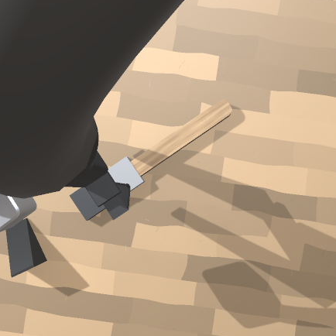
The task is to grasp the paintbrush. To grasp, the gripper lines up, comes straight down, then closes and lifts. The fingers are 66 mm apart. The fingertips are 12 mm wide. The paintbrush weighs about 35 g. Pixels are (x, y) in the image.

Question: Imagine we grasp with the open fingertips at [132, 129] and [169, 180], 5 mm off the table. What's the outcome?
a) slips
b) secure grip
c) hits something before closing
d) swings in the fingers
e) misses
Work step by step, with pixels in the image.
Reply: Way in: clear.
The fingers overlap it by 7 mm from their tips.
Width at the pads: 18 mm
Once gripped, the pads press on it head-on.
Weight: about 35 g
Center of mass: [144, 163], 11 mm horizontally from the middle of where it's gripped
The pads can hold that.
Answer: b
